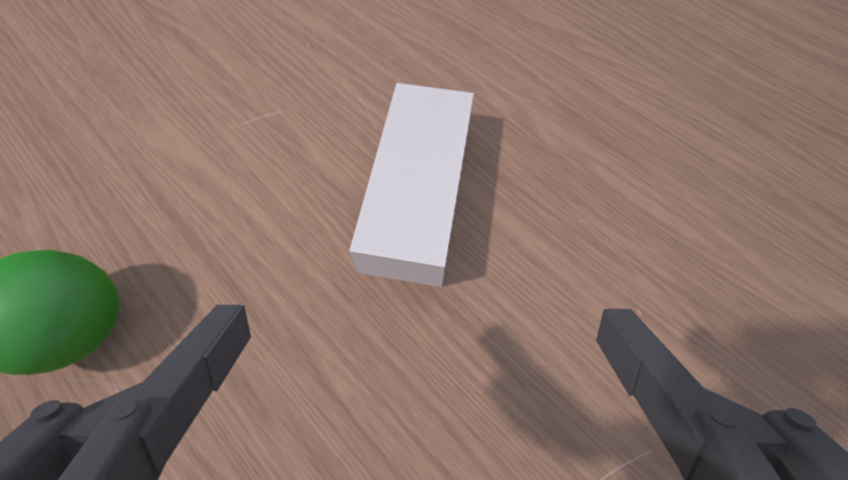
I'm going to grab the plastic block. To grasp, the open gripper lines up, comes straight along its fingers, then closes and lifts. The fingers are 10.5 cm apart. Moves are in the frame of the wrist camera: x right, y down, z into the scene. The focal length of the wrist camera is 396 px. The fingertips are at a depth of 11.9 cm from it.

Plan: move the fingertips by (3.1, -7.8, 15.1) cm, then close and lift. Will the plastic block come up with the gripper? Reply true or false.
false

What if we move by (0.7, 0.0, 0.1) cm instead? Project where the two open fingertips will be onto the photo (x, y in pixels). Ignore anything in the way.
(272, 320) and (621, 324)

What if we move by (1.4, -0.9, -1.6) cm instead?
(273, 298) and (679, 302)

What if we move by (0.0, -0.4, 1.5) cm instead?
(267, 301) and (580, 304)

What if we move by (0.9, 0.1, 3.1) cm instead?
(308, 306) and (586, 309)

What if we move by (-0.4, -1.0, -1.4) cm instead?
(209, 292) and (609, 296)

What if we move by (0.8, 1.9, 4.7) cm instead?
(317, 343) and (569, 346)

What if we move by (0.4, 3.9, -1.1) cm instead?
(244, 472) and (632, 477)
